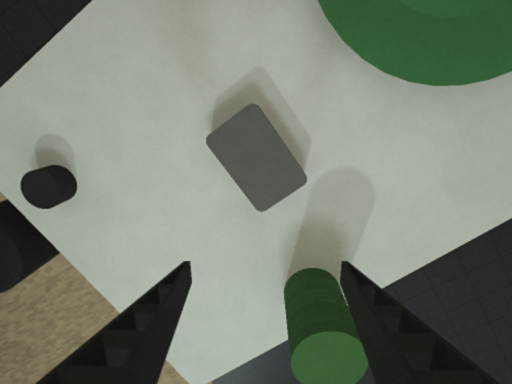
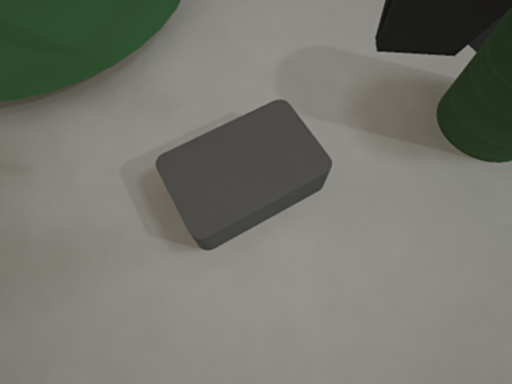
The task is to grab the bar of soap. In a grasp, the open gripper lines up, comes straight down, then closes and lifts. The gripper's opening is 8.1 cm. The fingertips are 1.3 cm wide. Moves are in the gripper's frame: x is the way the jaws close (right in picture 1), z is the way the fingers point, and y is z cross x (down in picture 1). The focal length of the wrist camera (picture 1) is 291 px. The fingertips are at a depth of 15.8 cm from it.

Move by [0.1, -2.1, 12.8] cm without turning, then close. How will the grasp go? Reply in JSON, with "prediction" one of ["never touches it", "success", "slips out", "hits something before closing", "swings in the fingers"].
{"prediction": "success"}

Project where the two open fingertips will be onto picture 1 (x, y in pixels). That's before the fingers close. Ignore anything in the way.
[222, 178] and [308, 177]

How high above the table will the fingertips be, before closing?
1.2 cm
